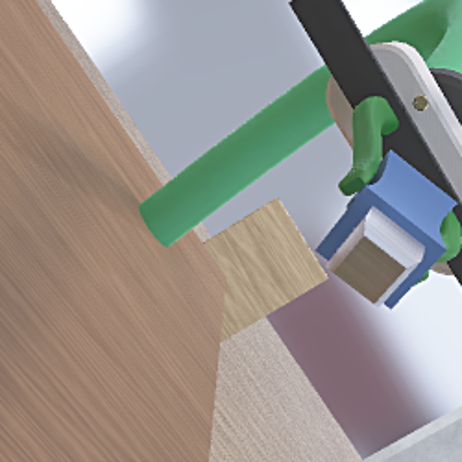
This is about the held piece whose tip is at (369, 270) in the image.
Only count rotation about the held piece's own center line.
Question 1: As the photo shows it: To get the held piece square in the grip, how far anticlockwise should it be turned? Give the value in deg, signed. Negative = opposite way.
-20
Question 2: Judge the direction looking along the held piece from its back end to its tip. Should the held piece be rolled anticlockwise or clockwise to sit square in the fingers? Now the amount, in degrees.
20° anticlockwise
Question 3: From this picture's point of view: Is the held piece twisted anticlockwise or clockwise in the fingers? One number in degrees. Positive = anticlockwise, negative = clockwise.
+20
